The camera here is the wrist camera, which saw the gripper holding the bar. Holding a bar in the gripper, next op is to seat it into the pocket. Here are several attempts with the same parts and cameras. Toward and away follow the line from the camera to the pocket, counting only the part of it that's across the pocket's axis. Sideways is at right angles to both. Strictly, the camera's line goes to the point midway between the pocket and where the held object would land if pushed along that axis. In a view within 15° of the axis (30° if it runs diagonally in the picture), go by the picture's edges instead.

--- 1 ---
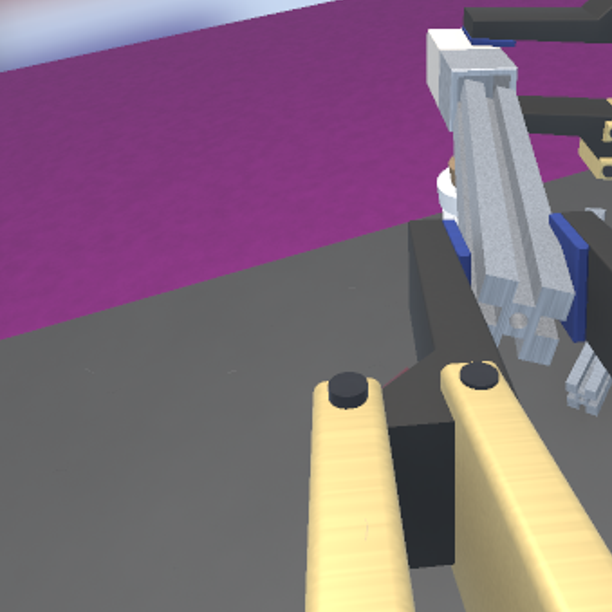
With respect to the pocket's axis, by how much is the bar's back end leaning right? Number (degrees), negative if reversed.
-10
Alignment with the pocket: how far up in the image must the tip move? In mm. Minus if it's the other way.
-1
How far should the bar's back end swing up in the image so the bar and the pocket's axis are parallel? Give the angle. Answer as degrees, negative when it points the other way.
1
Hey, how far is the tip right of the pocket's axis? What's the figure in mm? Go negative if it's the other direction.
-2
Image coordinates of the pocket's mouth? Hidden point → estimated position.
(483, 100)
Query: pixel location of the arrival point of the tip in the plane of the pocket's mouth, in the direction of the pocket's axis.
(477, 98)

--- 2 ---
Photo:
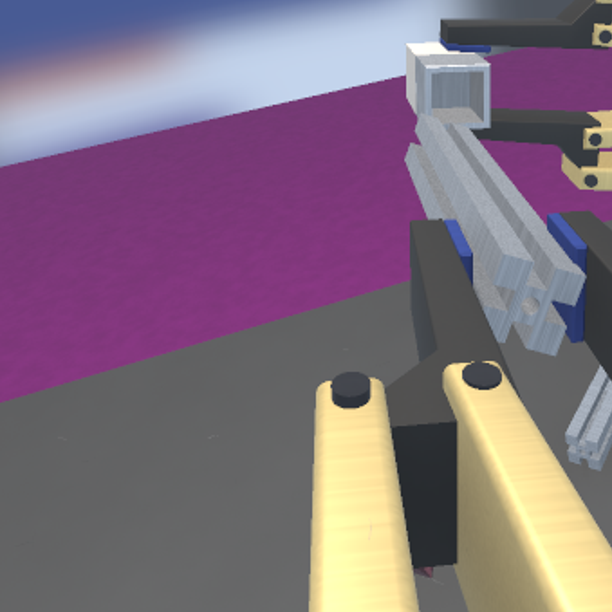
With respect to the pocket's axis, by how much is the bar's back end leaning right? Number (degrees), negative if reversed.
0
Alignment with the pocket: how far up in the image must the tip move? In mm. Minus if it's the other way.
12
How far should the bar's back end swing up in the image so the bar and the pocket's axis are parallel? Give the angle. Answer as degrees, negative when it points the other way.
0
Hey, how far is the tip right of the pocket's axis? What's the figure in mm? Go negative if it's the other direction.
-8
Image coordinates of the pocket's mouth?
(457, 97)
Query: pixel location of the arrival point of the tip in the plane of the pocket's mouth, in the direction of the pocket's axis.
(431, 136)

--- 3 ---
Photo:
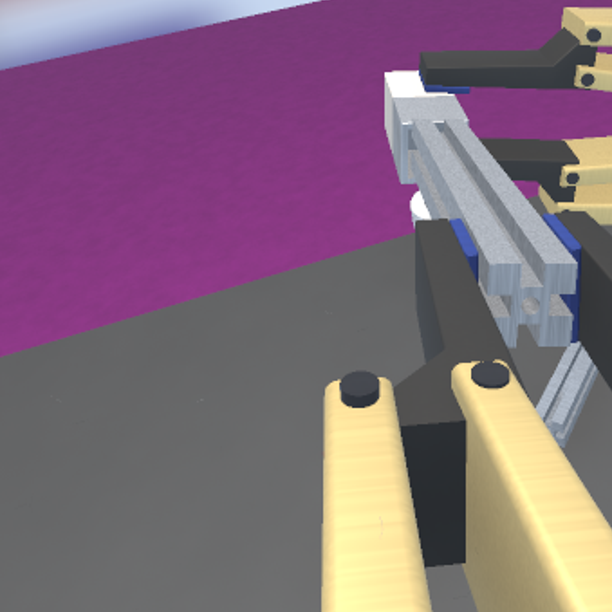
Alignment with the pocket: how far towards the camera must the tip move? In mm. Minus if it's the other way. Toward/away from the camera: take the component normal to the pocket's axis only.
-4
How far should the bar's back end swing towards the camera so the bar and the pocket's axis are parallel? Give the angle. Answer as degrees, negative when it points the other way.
-8
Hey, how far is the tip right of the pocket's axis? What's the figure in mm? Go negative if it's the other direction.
2
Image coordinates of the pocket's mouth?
(434, 152)
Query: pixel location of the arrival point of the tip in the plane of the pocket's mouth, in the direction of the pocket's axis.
(435, 140)

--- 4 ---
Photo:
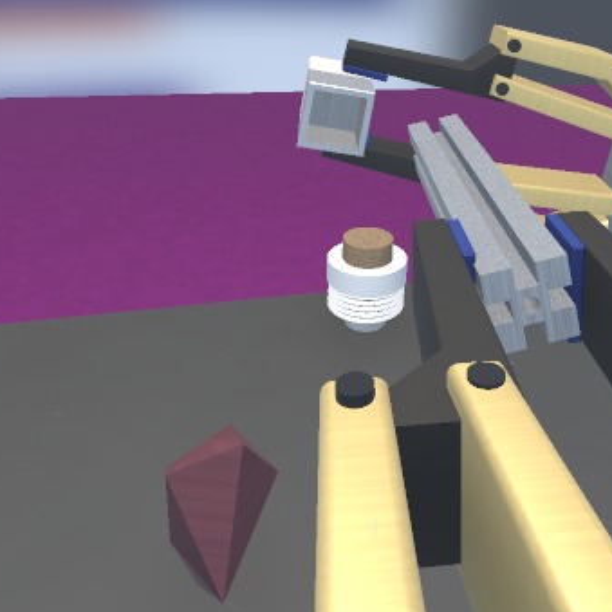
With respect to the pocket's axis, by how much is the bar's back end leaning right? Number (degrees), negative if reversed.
0
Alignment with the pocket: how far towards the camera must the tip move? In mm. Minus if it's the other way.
15
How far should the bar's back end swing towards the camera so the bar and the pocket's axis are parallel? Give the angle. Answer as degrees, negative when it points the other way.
0
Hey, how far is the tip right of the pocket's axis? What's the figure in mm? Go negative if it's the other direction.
26
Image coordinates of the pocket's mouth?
(336, 120)
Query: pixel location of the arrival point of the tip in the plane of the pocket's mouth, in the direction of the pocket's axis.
(433, 137)

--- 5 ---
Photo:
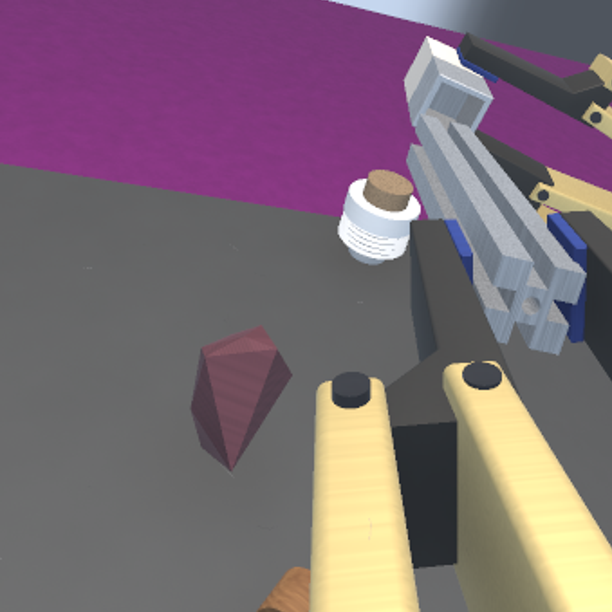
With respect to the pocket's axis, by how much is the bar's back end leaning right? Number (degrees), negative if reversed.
6
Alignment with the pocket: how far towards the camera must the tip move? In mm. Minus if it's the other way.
-3
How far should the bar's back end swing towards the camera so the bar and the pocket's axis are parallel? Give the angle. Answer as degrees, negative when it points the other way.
-6
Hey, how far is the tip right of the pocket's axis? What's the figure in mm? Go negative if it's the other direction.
-8
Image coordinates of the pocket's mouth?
(452, 112)
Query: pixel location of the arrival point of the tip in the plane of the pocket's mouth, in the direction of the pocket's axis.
(428, 111)

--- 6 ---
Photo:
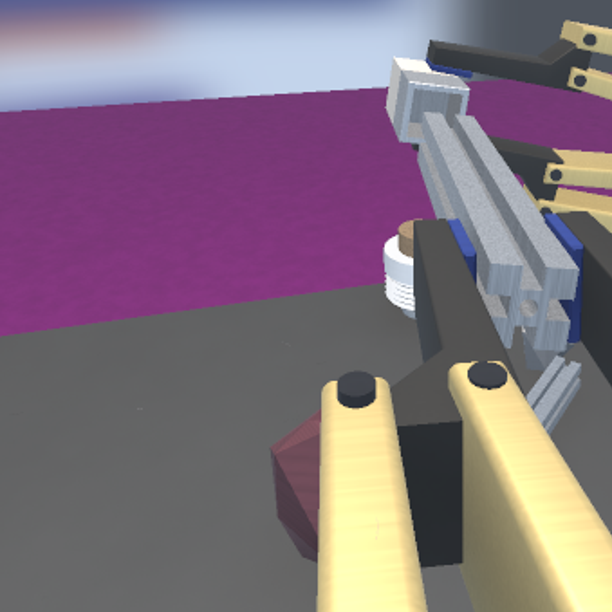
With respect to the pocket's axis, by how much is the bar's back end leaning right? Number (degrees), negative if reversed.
-2
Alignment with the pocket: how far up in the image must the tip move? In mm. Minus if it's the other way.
2
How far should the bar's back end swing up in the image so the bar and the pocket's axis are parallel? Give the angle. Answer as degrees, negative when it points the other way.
1
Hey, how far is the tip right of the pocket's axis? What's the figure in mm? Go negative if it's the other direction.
0
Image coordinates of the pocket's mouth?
(434, 115)
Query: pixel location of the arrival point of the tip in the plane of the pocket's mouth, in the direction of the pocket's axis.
(433, 120)

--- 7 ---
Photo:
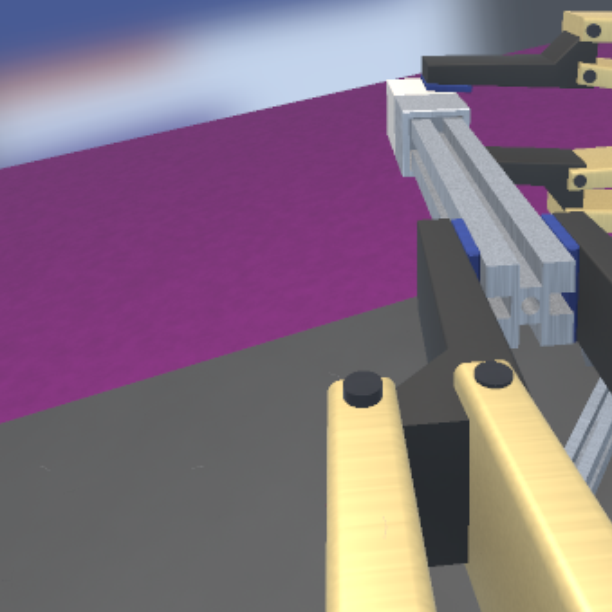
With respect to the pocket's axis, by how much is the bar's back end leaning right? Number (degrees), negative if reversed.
0
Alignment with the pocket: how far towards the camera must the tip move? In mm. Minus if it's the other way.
0
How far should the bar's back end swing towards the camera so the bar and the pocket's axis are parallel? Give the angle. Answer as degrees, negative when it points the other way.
0
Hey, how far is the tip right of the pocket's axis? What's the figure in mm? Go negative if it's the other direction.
0
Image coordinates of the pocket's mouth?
(436, 143)
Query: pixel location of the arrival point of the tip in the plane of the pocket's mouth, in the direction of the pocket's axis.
(436, 143)

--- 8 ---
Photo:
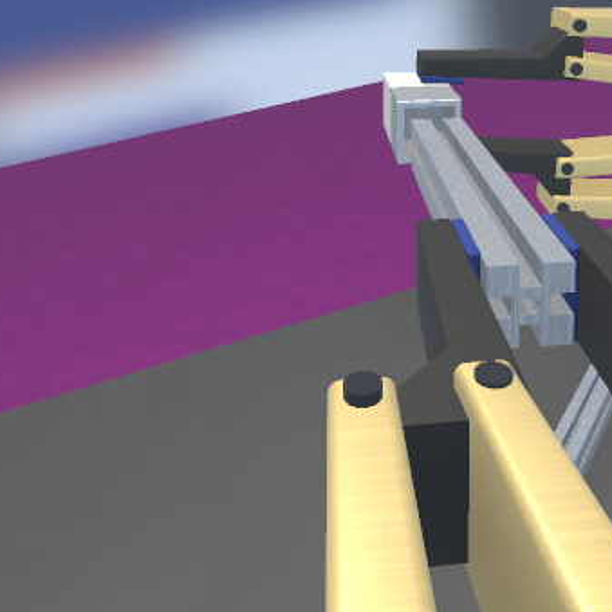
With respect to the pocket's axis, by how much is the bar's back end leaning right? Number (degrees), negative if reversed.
0
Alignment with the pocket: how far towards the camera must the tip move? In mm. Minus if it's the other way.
0
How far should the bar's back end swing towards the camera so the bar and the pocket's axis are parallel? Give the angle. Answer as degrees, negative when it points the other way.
0
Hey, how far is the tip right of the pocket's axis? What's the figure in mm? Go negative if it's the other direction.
0
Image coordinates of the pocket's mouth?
(429, 131)
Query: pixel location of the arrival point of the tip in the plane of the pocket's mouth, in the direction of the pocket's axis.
(429, 131)
